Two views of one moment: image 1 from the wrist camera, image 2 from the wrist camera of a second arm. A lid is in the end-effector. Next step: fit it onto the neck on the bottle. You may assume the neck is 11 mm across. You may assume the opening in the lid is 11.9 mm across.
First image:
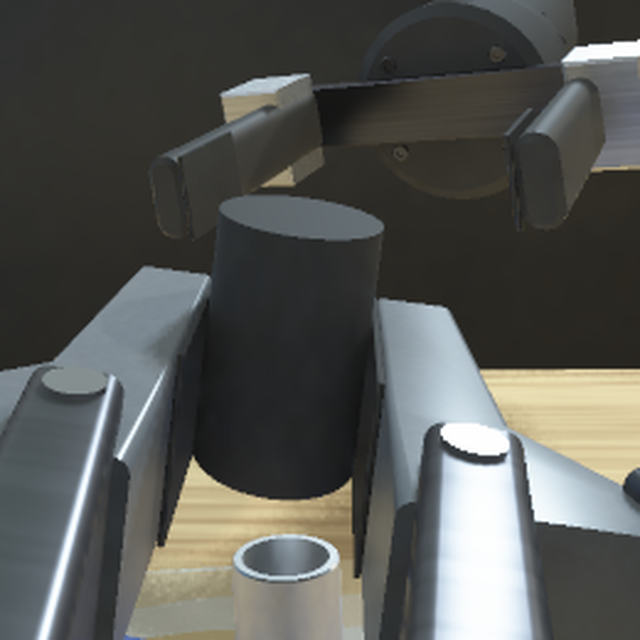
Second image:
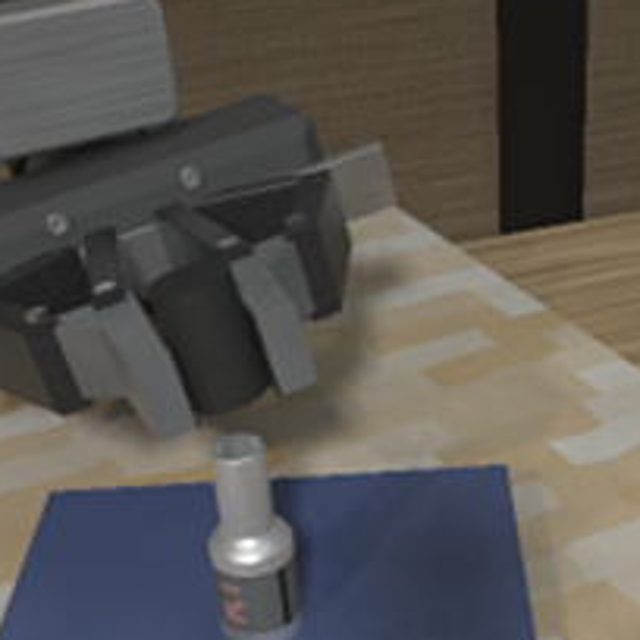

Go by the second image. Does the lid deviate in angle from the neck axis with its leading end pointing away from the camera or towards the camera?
towards

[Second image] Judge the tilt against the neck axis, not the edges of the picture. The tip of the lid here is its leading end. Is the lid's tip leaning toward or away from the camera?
It's leaning toward the camera.

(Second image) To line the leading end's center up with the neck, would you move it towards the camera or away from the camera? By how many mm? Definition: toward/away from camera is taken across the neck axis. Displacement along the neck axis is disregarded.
2.4 mm towards

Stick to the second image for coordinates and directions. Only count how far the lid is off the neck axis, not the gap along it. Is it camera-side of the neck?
No.

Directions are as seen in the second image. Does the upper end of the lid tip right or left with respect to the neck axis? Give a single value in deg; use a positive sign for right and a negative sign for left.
-11

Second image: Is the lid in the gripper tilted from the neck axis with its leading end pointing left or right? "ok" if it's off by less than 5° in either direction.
right
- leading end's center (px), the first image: (272, 459)
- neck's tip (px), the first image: (285, 556)
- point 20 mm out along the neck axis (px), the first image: (277, 357)
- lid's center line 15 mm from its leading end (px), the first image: (289, 314)
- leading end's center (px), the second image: (230, 395)
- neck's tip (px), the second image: (236, 446)
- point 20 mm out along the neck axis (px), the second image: (223, 357)
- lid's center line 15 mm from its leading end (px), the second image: (205, 326)
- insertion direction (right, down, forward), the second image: [0.04, 0.83, 0.56]
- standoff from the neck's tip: 10.5 mm
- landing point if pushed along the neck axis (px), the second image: (237, 440)
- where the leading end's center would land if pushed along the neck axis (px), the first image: (277, 566)

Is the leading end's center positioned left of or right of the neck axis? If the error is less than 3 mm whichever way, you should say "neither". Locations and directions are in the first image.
neither

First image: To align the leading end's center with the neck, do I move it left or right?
right
